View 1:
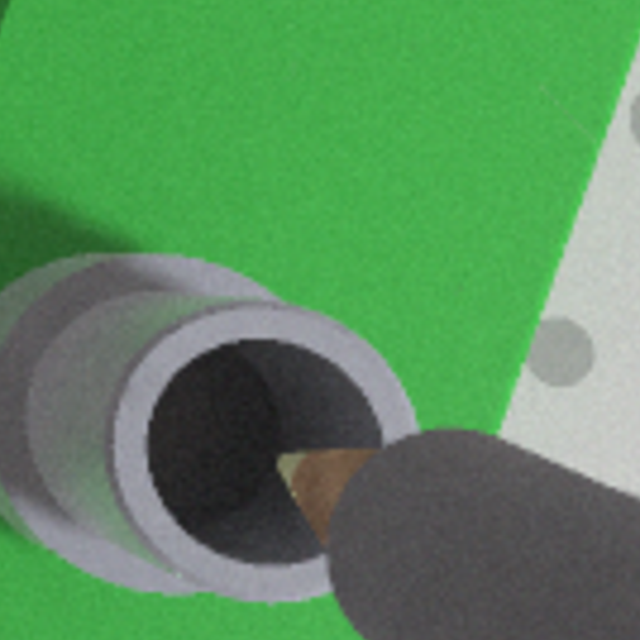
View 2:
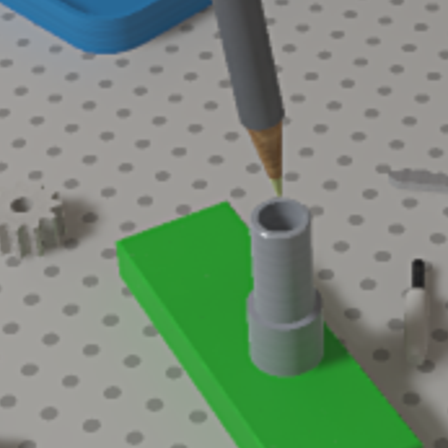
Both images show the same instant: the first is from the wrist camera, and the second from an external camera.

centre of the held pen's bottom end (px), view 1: [289, 464]
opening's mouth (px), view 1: [267, 453]
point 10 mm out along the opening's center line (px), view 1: [308, 464]
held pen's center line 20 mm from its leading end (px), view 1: [423, 535]
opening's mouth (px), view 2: [280, 216]
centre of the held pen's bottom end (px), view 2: [279, 195]
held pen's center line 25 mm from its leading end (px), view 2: [261, 111]
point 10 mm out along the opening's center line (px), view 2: [278, 184]
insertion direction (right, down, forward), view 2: [0.07, 0.77, 0.64]
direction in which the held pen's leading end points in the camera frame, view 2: [0.20, 0.75, 0.63]
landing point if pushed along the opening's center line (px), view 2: [280, 216]
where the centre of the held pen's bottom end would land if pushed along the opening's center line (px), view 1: [263, 456]
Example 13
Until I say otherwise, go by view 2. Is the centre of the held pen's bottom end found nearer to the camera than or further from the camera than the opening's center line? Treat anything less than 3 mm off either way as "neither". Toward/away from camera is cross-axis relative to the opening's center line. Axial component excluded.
neither
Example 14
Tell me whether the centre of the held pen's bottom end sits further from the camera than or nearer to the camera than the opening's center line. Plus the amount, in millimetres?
0 mm
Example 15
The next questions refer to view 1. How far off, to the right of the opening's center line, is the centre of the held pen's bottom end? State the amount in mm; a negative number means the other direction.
0
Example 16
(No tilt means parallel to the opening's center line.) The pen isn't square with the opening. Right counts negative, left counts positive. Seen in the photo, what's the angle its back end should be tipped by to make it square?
4.7°
